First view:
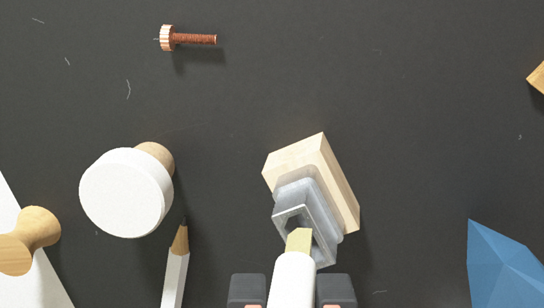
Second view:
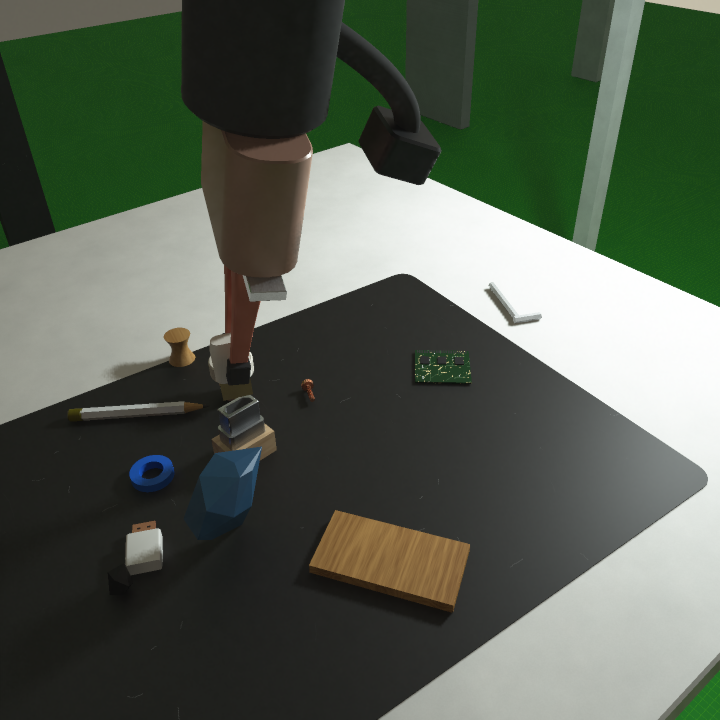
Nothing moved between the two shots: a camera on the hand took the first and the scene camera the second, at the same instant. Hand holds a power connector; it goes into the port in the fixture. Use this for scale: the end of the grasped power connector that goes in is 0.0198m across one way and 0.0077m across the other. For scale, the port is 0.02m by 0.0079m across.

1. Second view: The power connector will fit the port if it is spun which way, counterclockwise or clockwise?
counterclockwise
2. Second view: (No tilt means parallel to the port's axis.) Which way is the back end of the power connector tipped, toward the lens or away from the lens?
Toward the lens
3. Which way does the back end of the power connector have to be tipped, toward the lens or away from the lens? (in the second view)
Away from the lens
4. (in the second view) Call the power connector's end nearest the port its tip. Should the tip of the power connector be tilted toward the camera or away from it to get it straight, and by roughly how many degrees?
Toward the camera, 2°
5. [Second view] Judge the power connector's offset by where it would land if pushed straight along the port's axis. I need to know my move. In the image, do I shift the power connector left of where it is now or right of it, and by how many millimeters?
Left of it, 1 mm
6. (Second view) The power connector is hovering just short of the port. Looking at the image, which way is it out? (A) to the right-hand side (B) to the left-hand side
A
